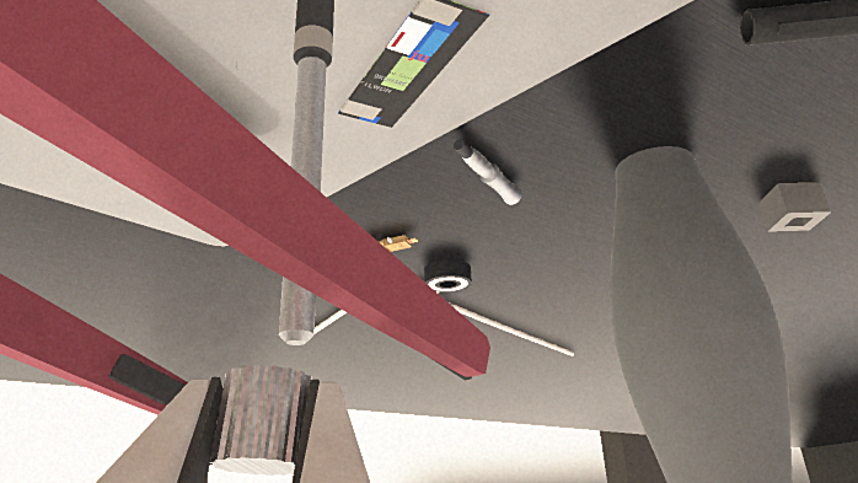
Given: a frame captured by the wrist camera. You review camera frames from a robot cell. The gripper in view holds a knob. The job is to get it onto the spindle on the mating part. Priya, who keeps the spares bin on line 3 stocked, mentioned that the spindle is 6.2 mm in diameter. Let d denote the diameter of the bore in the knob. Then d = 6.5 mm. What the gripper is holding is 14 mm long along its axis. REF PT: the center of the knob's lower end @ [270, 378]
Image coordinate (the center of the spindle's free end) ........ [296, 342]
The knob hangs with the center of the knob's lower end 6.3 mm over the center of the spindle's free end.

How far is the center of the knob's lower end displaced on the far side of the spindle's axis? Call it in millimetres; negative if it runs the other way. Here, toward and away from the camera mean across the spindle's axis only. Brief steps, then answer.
Leading end at [270, 378], spindle at [296, 342]
Gap along the axis ≈ 6.3 mm
Pushed straight on, it lands at [273, 342]
Its miss has a component of 0.1 px toward the camera
Scale that way ≈ 1.55 px/mm
Offset = 0.1 / 1.55 = 0.1 mm
Answer: -0.1
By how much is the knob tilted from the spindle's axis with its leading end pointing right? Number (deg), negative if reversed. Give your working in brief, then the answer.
Leading end at [270, 378]
10 mm back along its center line: [261, 440]
If it were straight, that would be at [266, 441]
The difference has a component of 4.3 px left
At about 6.25 px/mm, that's 4.3 / 6.25 = 0.7 mm
Its back end leans asin(0.7 / 10) = 4° that way, so its leading end points right
Answer: 4
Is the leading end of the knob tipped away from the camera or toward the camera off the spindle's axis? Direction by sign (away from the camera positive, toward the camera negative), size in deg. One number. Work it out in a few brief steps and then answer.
If it were straight, the knob would be seen about 77° from end-on
It's seen about 74° from end-on
Its back end leans 77 - 74 = 3° toward the camera, so its leading end points away from the camera
Answer: 3
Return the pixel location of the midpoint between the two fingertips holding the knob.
[268, 392]
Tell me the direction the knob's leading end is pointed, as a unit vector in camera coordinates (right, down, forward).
[0.02, -0.83, 0.56]
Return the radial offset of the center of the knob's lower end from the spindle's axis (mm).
3.9 mm
